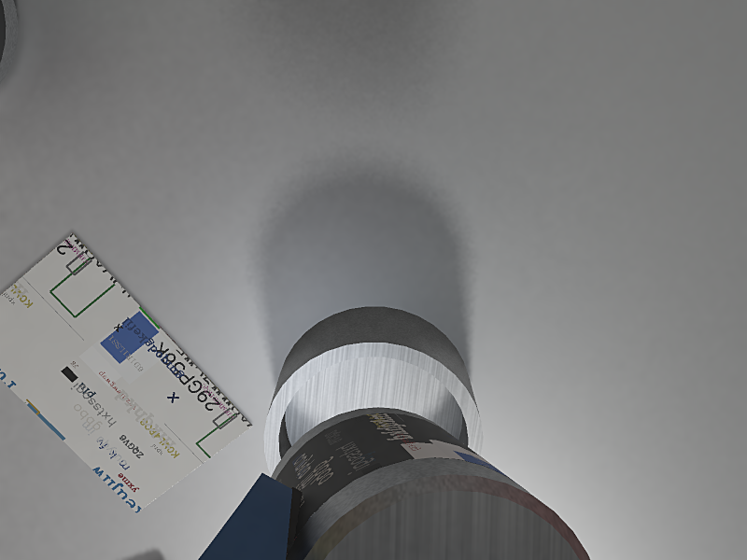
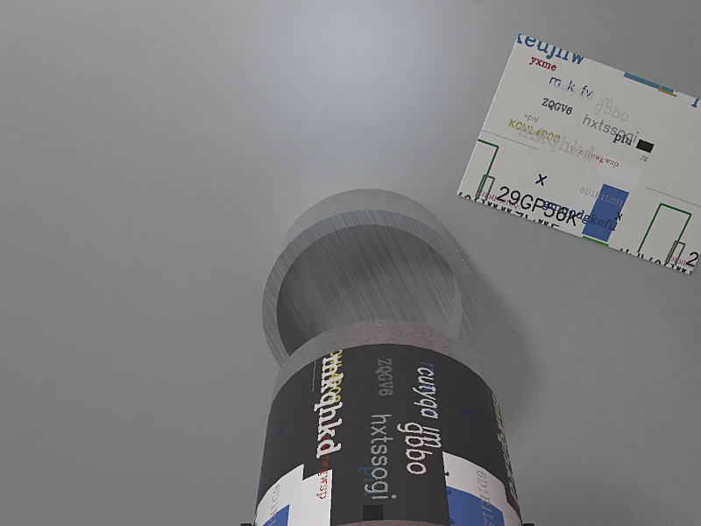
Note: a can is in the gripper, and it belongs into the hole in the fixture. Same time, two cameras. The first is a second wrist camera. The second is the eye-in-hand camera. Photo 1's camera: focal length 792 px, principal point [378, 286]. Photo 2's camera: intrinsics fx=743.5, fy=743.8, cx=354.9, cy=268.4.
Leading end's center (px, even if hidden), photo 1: [373, 519]
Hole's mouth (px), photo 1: [373, 444]
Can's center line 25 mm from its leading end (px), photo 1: [394, 556]
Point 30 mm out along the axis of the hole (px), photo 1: [372, 500]
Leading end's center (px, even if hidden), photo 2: [383, 399]
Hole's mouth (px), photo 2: [369, 314]
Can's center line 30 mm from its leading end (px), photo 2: [386, 502]
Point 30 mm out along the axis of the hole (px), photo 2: [371, 354]
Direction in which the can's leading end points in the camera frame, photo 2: [0.01, -0.58, 0.81]
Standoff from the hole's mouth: 47.0 mm
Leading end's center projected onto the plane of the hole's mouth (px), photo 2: [377, 329]
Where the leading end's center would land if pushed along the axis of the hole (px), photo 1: [374, 428]
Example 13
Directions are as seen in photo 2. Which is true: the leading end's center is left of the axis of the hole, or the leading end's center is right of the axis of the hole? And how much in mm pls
Right, 2.3 mm
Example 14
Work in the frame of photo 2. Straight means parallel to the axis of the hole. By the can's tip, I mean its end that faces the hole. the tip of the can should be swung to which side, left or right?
left
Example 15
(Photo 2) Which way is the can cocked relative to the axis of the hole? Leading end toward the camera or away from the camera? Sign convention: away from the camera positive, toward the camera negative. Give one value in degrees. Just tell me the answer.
-18.7
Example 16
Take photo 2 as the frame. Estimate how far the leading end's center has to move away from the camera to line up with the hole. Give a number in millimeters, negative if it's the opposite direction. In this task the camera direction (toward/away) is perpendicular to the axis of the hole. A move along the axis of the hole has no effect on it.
-4.9
